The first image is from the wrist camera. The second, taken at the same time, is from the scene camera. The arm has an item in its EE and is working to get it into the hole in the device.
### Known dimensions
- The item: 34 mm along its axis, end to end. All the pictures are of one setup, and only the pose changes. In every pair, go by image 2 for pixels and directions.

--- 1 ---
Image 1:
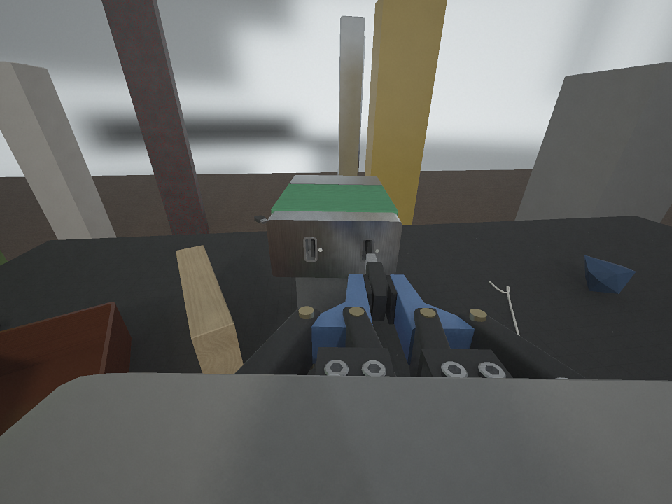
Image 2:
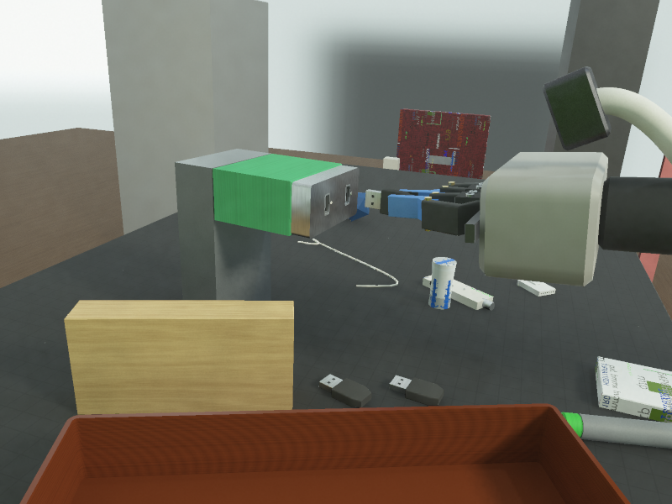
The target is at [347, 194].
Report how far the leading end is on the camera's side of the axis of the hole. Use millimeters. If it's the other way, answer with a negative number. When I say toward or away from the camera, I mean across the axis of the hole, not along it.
0

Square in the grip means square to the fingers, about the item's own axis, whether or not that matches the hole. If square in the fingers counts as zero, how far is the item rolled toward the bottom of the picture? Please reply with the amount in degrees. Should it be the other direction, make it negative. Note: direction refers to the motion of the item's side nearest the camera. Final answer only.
0.0

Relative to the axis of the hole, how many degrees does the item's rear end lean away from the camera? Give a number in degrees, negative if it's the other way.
0.0

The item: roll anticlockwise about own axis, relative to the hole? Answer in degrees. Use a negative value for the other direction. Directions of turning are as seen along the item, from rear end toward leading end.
0.0

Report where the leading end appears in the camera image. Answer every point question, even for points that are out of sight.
[366, 198]

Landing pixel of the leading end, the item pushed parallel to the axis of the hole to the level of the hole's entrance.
[347, 194]

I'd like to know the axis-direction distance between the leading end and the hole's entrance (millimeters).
15 mm

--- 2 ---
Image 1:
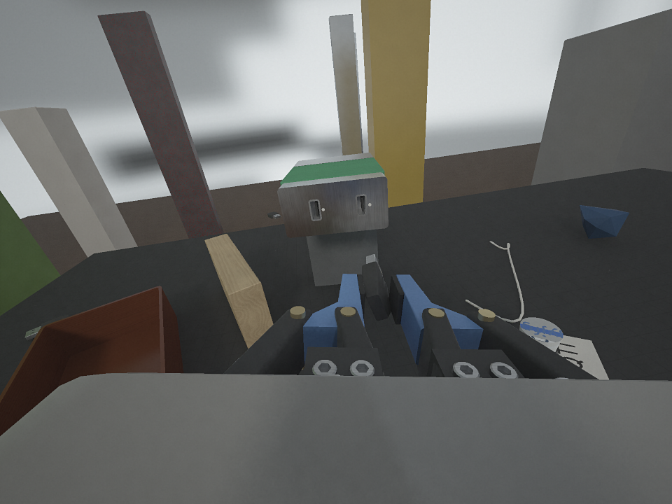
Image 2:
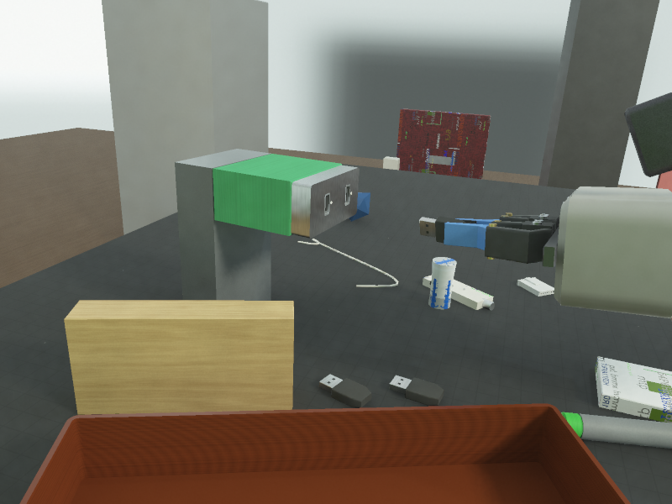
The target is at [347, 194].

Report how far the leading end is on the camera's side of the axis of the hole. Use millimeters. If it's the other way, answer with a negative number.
-5

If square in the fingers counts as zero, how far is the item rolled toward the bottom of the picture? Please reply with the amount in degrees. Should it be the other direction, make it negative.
24.3

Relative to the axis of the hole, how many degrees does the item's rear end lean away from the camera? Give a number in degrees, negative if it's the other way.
-5.1

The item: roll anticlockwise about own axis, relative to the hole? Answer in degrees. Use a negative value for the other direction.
17.1

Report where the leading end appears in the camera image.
[420, 225]

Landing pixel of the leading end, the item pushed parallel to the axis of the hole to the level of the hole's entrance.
[347, 212]

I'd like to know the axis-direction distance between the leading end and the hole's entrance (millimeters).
56 mm

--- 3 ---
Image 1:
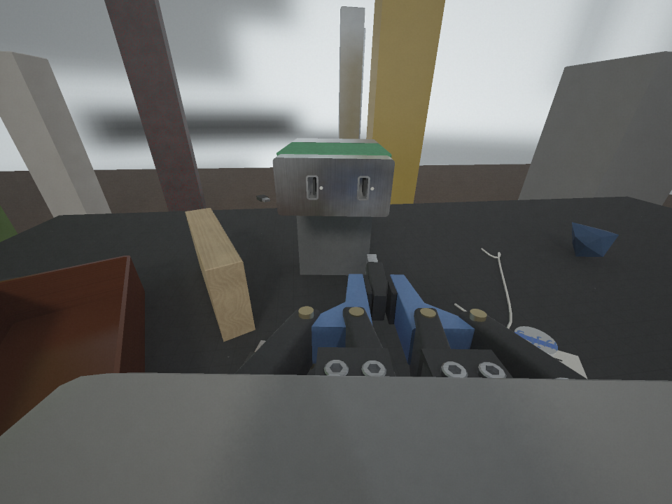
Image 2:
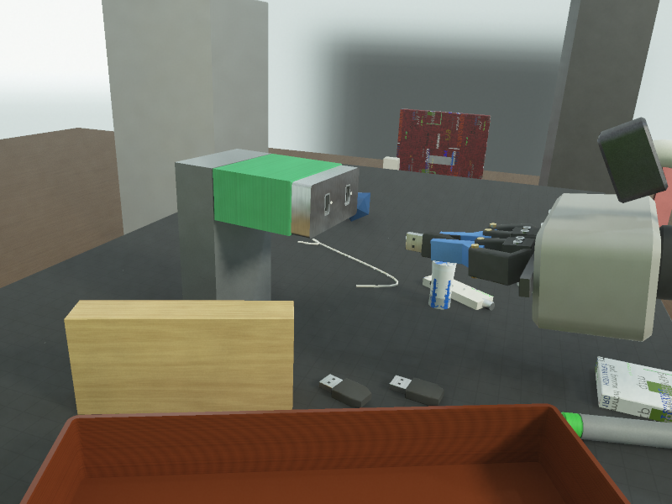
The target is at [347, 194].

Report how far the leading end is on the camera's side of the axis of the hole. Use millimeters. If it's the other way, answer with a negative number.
-9

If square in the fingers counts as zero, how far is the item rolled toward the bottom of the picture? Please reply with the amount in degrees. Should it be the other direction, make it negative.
0.0

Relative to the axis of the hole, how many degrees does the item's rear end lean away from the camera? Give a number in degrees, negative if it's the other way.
-0.9

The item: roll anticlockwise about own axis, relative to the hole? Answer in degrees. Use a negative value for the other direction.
0.0

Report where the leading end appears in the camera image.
[406, 240]

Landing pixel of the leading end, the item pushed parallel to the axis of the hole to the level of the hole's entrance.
[346, 228]

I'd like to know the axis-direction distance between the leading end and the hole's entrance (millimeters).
47 mm

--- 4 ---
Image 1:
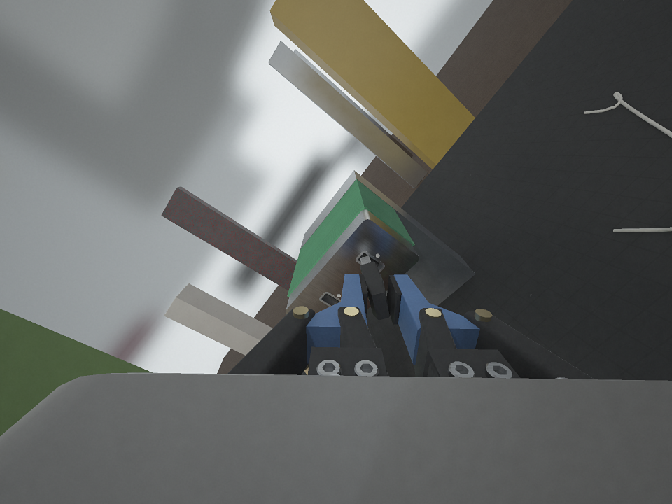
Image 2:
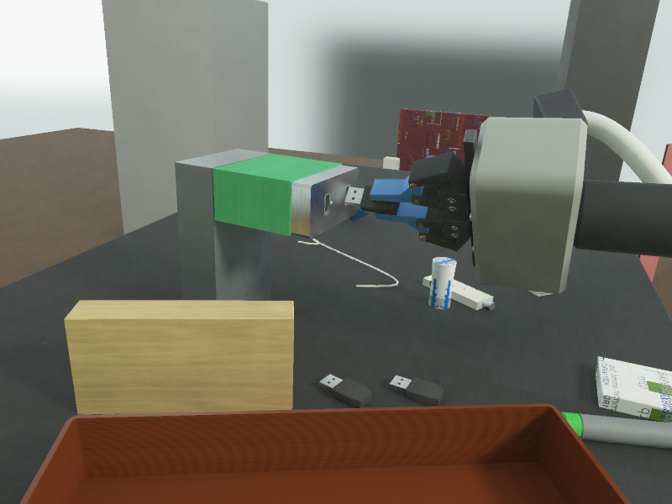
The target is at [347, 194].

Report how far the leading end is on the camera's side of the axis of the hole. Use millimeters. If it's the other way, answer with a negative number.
2

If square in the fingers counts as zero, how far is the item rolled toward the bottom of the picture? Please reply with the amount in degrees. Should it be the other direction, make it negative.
15.4

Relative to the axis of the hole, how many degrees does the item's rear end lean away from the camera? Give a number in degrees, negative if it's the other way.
5.4

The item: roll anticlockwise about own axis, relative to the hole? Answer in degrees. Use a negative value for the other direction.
-38.0

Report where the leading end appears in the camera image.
[347, 195]

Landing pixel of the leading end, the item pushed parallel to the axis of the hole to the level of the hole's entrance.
[346, 195]

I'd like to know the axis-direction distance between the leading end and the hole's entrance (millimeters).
1 mm
